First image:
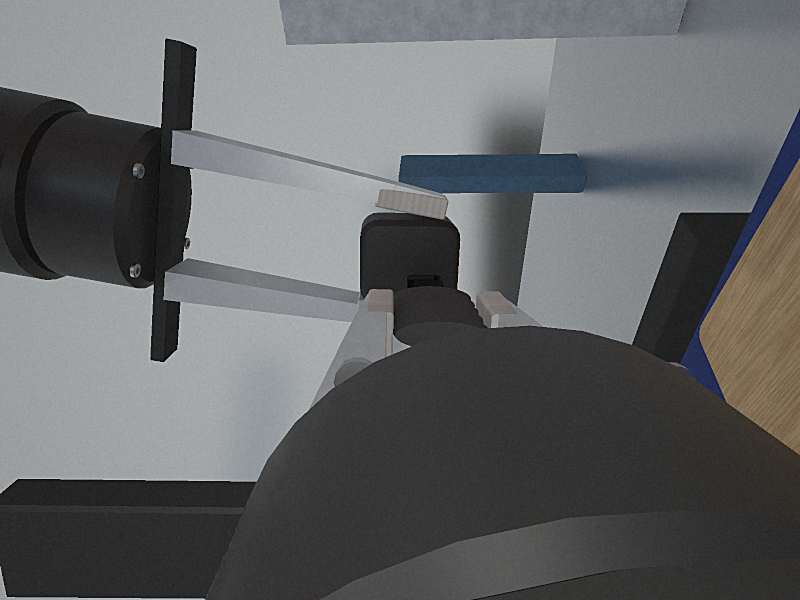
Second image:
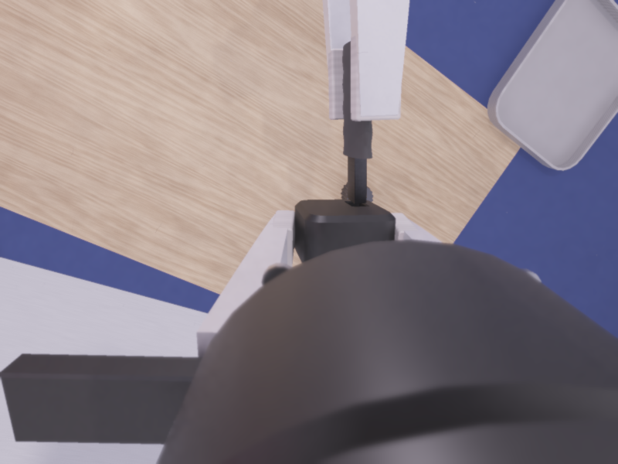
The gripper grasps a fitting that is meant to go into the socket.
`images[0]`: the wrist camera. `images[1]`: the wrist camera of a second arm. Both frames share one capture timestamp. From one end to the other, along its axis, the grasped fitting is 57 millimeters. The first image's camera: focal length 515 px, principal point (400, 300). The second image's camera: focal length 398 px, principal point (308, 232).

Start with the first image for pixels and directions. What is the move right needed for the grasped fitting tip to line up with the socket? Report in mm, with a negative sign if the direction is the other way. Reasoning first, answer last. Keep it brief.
Leading end at (428, 286), socket at (423, 284)
Gap along the axis ≈ 0.8 mm
Pushed straight in, it lands at (427, 285)
Its miss has a component of 3.2 px right
Scale that way ≈ 2.7 px/mm
Offset = 3.2 / 2.7 = 1.2 mm
Answer: -1.2

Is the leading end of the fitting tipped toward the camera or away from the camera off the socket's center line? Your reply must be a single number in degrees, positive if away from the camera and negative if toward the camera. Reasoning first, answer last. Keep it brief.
If it were straight, the fitting would be seen about 18° from end-on
It's seen about 14° from end-on
Its tail end leans 18 - 14 = 4° toward the camera, so its leading end points away from the camera
Answer: 4

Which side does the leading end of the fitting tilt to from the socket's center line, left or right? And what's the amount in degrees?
1° right

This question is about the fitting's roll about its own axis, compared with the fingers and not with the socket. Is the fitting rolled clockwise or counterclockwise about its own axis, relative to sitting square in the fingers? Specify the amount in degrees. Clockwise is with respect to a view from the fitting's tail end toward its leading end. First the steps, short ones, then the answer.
Across its leading end, its midline runs from (414, 286) to (441, 286)
Square in the fingers, that would run from (414, 286) to (441, 286)
So it's rolled about 0°
Answer: 0°

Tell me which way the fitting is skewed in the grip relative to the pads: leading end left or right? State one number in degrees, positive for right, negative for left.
0

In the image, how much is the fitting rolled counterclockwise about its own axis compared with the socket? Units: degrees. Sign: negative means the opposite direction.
0
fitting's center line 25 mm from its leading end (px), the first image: (433, 304)
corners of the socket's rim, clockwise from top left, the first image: (408, 276), (440, 276), (439, 292), (407, 292)
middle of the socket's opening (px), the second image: (356, 203)
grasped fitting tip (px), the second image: (357, 200)
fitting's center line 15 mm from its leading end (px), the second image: (357, 162)
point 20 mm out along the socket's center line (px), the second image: (358, 151)
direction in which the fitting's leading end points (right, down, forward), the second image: [0.03, 0.96, 0.29]
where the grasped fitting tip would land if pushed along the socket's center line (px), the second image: (356, 203)

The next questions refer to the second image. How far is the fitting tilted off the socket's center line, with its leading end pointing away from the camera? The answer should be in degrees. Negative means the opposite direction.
3

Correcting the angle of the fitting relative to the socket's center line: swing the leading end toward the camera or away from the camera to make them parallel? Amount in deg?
3° toward
